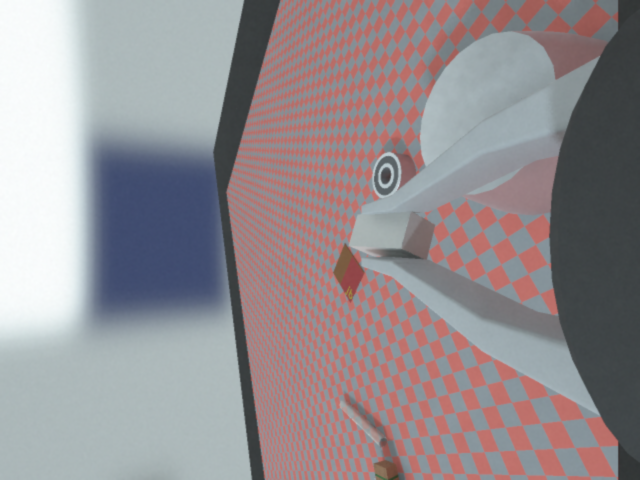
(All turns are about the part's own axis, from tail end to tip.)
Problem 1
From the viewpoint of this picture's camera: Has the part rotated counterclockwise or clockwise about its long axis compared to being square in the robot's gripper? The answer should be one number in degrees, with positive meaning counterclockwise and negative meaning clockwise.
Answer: -20

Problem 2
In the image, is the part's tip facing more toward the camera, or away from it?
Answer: Away
